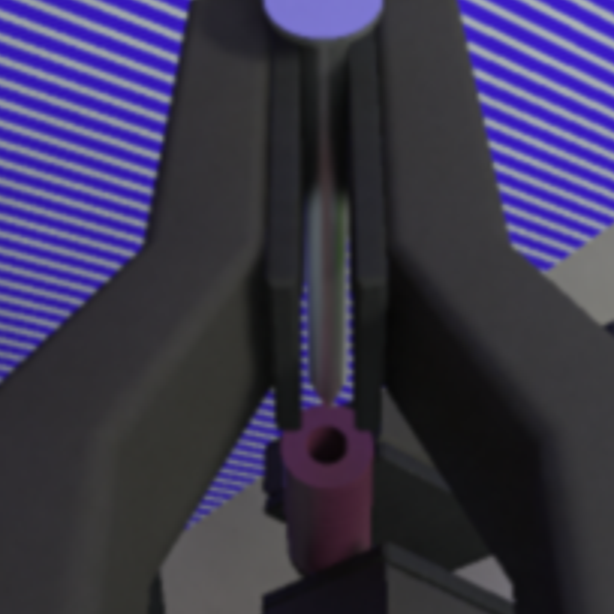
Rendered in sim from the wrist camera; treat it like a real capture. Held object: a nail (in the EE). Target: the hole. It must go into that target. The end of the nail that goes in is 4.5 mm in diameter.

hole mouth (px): [327, 444]
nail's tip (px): [327, 406]
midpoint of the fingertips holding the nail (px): [324, 76]
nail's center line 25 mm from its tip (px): [326, 280]
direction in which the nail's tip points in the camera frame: [0.02, 0.73, 0.69]
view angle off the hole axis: 29 degrees
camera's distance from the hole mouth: 16.8 cm
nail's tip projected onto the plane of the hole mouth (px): [327, 414]
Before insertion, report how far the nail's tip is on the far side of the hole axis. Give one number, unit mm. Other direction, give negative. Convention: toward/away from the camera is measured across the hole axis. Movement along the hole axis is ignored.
4
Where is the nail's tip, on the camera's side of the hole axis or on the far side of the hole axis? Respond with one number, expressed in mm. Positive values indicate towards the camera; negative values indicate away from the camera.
-4
